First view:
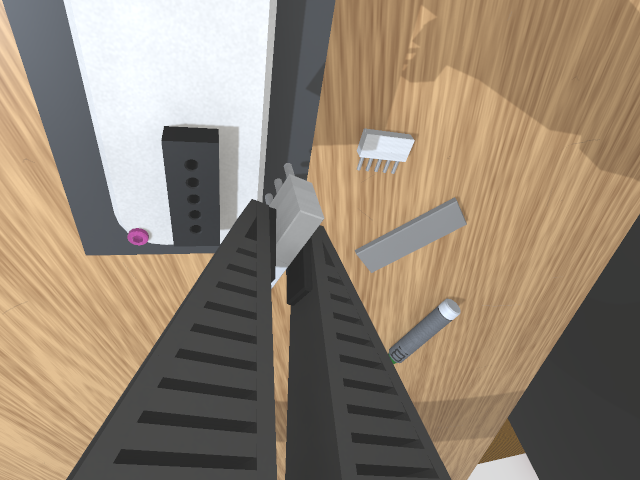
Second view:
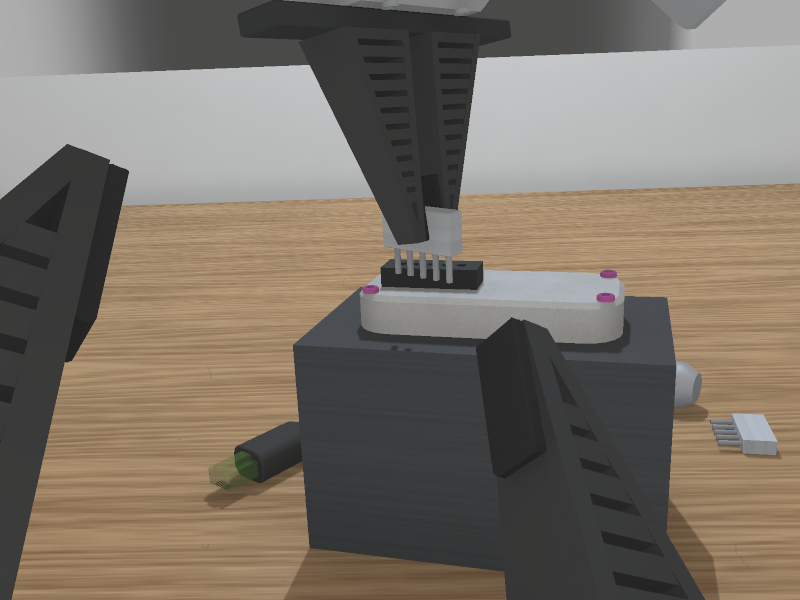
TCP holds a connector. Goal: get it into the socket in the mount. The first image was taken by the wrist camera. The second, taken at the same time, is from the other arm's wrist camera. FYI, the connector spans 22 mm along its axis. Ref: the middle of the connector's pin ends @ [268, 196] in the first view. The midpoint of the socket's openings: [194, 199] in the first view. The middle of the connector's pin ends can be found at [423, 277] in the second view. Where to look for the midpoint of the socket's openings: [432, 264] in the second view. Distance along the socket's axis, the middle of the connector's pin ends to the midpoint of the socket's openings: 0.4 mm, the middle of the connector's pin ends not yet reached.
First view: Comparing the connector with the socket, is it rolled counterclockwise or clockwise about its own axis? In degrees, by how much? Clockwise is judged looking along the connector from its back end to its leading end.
clockwise, 24°
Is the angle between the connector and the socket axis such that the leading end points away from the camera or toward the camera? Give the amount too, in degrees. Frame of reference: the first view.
0°
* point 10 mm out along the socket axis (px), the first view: [192, 225]
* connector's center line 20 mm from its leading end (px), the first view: [280, 250]
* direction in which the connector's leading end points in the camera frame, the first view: [-0.22, -0.68, 0.70]
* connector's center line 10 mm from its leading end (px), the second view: [422, 246]
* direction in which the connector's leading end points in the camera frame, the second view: [0.05, 0.95, 0.32]
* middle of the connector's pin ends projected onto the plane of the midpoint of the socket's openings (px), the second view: [423, 278]
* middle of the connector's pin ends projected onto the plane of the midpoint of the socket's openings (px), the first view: [268, 195]
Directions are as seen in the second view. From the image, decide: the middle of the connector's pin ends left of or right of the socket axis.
left
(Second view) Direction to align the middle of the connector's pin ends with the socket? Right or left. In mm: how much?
right, 2.9 mm
